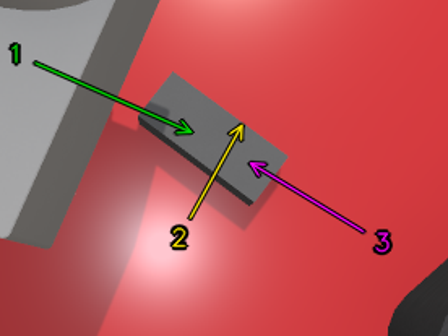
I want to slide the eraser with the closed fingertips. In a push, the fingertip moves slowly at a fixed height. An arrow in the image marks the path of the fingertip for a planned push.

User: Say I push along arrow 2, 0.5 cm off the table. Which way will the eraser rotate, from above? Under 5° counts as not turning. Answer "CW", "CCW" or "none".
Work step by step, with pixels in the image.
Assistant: The push goes from (190, 218) to (241, 125).
In the image, it goes mostly up.
The center of mass is at (211, 139).
The push's line passes right of the center of mass.
Pushing up, right of the center of mass, turns it counterclockwise.
Answer: CCW
